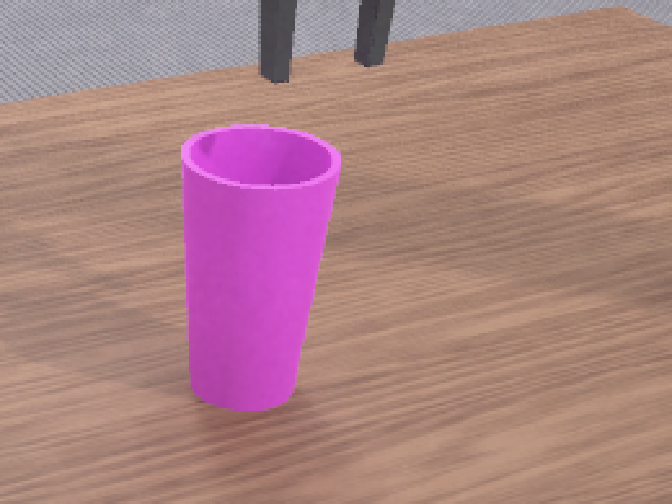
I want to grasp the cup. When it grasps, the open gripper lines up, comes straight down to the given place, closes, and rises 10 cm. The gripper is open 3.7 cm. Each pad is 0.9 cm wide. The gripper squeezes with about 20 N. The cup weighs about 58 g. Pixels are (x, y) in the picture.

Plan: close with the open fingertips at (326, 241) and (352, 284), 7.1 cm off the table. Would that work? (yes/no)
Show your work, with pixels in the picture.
Way in: a finger hits the cup at (341, 160).
Answer: no
